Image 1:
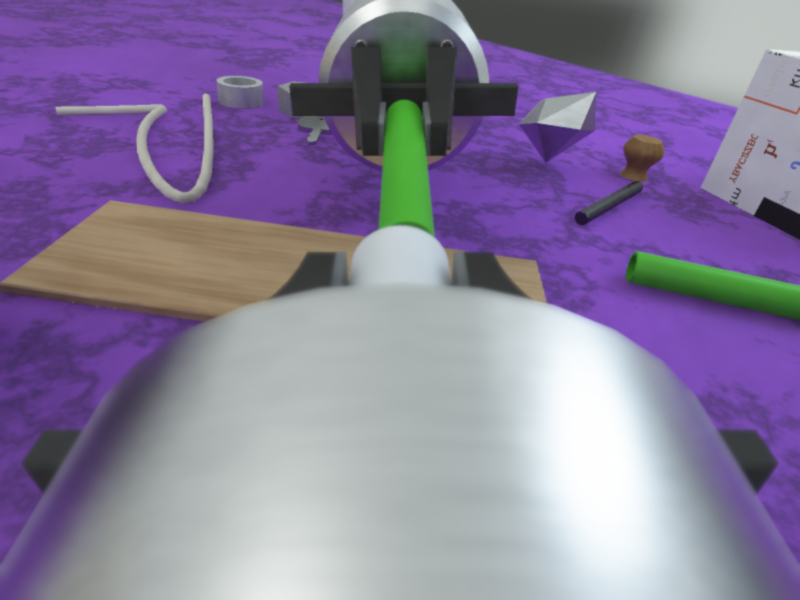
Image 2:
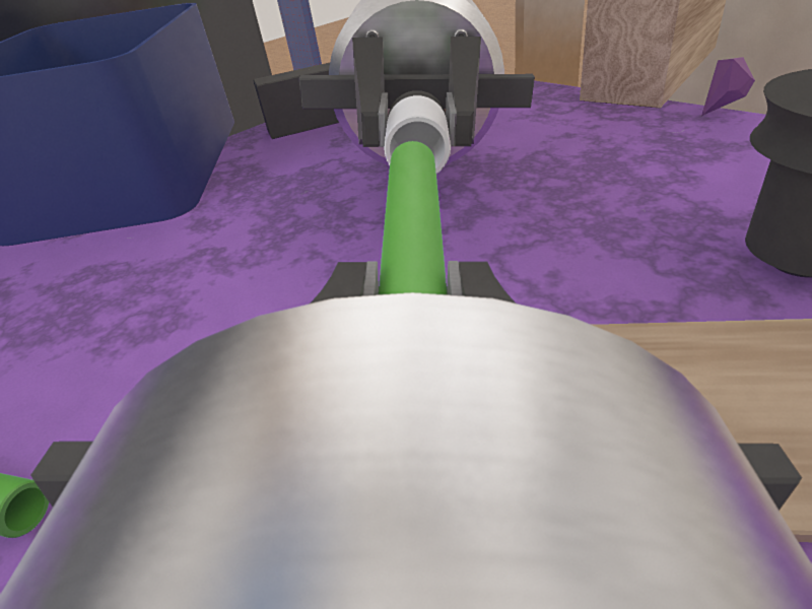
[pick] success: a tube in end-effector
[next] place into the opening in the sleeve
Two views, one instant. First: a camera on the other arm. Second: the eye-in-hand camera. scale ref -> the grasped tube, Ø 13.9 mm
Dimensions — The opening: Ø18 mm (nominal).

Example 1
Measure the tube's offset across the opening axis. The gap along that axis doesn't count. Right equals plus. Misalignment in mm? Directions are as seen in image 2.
-1.6 mm
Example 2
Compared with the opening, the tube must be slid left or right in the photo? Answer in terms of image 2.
Right
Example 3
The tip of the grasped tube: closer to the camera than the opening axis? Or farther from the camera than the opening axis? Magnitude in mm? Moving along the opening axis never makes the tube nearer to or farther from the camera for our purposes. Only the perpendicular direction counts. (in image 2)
0.8 mm farther
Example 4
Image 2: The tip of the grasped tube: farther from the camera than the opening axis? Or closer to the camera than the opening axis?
Farther
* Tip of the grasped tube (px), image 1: [406, 247]
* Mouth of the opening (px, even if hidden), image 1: [400, 267]
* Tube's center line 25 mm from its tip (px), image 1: [405, 200]
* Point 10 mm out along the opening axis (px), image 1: [400, 244]
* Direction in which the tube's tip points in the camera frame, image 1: [0.00, 0.61, -0.80]
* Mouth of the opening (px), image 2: [417, 149]
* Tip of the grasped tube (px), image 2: [412, 163]
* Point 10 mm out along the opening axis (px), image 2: [417, 160]
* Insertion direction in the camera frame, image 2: [0.01, -0.60, 0.80]
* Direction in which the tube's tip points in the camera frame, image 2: [0.01, -0.59, 0.80]
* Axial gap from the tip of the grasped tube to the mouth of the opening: 9.9 mm
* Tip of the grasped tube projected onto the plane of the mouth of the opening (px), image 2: [412, 151]
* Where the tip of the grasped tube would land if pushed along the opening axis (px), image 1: [406, 270]
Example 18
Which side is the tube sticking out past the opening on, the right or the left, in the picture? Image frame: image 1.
right
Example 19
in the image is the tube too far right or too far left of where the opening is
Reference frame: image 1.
too far right
